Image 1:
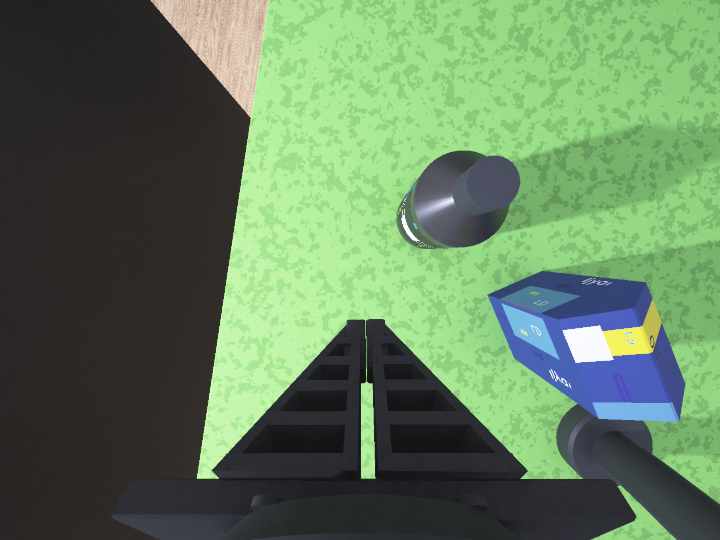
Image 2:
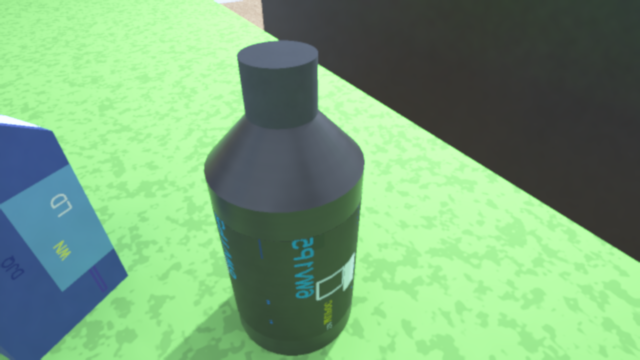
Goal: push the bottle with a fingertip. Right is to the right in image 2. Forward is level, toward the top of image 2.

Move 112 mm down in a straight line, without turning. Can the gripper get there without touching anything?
Yes
